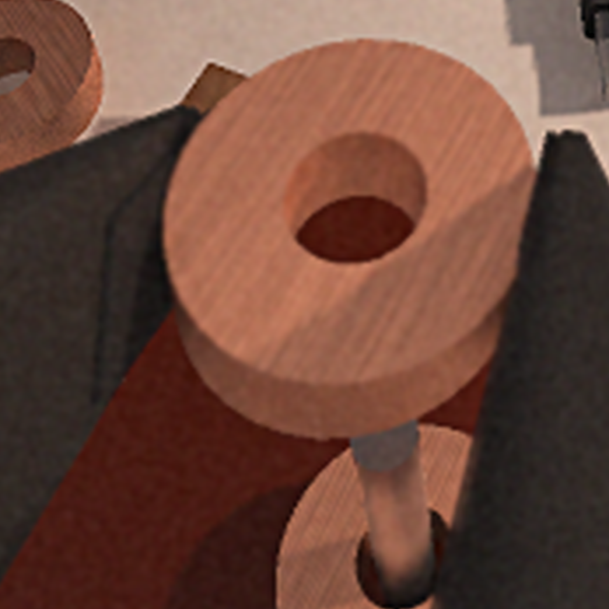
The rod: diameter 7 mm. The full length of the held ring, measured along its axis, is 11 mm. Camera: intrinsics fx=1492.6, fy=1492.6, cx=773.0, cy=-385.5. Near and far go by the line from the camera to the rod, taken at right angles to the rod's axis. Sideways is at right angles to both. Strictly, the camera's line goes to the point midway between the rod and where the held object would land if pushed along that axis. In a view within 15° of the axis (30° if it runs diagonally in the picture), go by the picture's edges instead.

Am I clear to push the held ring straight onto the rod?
Not yet. Tilt the held ring's top 4.7 deg left, pivoting on its bottom. Then guide it straight on.

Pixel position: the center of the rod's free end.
[384, 435]

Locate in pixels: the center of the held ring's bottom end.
[355, 258]

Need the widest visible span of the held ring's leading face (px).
364

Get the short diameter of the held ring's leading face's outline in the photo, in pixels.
320

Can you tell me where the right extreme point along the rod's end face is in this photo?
[418, 424]

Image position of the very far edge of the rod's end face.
[379, 402]

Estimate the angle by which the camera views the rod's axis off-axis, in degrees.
20.9

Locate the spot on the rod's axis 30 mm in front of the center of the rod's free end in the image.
[363, 308]

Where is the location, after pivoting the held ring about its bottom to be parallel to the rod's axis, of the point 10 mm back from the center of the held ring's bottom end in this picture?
[346, 202]

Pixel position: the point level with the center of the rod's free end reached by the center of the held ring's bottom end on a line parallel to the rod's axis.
[383, 428]

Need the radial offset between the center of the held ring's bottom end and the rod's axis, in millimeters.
1
